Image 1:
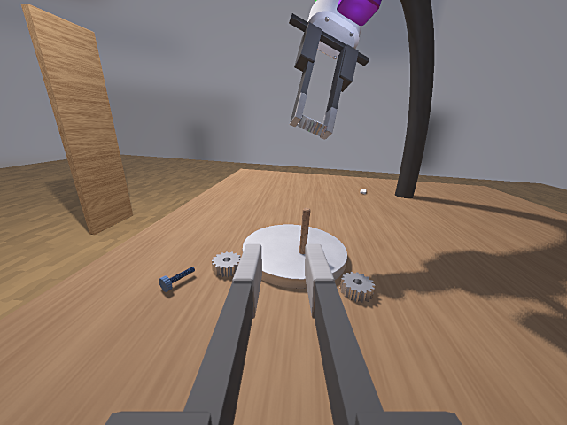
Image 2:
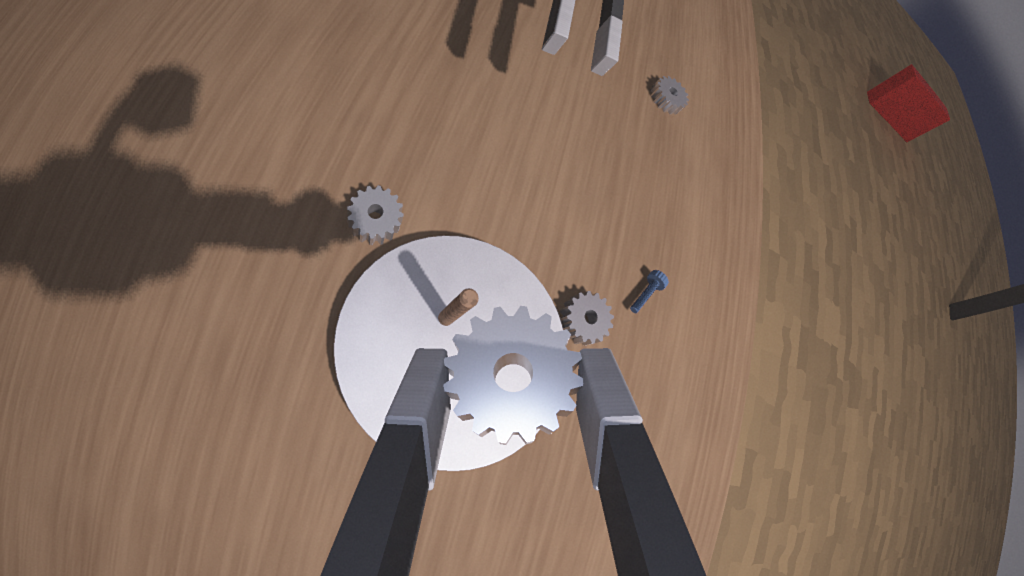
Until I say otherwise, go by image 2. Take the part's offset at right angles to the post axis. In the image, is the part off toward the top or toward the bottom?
Bottom
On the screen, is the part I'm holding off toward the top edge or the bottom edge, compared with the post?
bottom
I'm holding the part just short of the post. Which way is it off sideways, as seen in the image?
Left.
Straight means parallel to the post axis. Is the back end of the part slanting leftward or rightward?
It slants leftward.
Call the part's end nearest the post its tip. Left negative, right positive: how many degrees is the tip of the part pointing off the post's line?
18°
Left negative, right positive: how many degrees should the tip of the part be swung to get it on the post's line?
-18°
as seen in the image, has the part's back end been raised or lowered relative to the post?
it's been raised.
